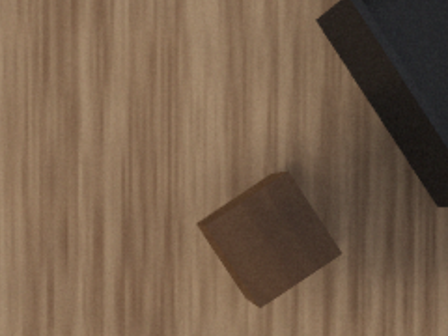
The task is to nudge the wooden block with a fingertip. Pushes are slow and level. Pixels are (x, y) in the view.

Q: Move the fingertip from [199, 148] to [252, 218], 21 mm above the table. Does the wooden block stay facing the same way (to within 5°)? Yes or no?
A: Yes
